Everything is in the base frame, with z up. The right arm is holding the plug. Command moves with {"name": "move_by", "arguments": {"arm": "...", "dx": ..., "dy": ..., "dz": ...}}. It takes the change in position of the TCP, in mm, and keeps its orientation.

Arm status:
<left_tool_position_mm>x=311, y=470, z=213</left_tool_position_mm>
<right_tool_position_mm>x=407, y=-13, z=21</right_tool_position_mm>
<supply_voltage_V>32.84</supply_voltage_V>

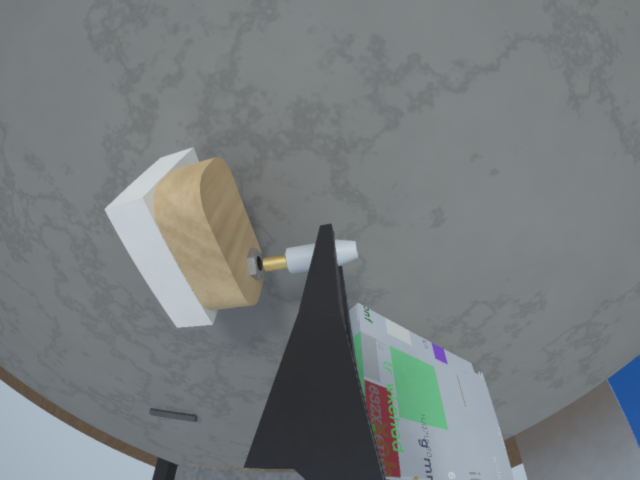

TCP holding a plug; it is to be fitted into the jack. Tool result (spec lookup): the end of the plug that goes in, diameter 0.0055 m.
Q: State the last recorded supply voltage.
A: 32.84 V
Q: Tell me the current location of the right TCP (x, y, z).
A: x=407, y=-13, z=21
